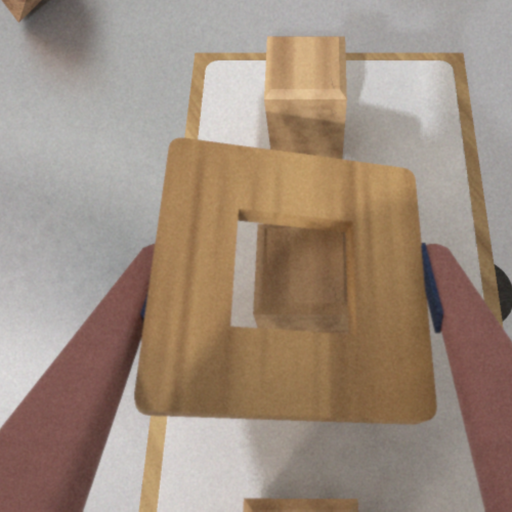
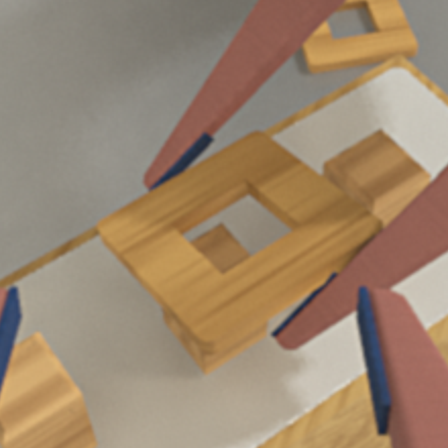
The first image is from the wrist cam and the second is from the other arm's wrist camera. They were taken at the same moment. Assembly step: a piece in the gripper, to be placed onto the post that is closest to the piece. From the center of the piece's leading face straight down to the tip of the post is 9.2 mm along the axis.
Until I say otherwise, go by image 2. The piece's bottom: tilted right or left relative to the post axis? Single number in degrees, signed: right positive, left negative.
9

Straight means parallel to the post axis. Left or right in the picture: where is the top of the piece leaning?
Left
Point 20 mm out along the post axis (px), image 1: [301, 228]
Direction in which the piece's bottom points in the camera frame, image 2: [0.17, 0.71, 0.68]
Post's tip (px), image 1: [303, 264]
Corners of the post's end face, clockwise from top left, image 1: [264, 227], [342, 227], [344, 302], [261, 302]
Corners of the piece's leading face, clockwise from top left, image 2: [98, 238], [261, 143], [389, 240], [210, 359]
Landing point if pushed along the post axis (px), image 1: [292, 293]
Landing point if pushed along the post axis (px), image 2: [238, 258]
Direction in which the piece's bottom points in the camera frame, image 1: [-0.25, 0.46, 0.85]
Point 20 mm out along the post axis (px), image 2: [210, 223]
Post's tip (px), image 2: [212, 265]

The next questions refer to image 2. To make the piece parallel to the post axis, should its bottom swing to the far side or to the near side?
Far side

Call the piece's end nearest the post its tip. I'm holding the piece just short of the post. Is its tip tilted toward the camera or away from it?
Toward the camera.

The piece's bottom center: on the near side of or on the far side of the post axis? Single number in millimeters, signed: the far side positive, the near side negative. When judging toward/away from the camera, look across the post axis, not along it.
2.0
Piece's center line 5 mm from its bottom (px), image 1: [295, 271]
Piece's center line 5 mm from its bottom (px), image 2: [235, 226]
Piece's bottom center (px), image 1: [290, 279]
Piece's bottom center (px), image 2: [238, 239]

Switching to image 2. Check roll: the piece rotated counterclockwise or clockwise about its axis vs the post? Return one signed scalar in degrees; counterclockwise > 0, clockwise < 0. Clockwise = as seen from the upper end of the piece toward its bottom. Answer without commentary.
0
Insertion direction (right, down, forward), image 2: [0.01, 0.57, 0.82]

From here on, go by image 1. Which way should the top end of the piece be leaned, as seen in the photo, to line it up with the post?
Left
